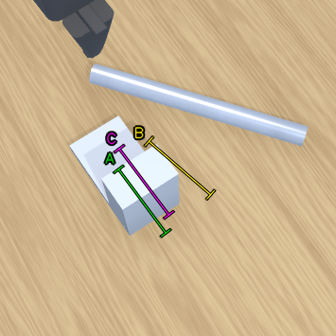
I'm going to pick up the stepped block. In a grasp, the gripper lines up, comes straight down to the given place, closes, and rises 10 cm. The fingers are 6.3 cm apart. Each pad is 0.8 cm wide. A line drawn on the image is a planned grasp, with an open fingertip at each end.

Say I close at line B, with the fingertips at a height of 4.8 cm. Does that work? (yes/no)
no
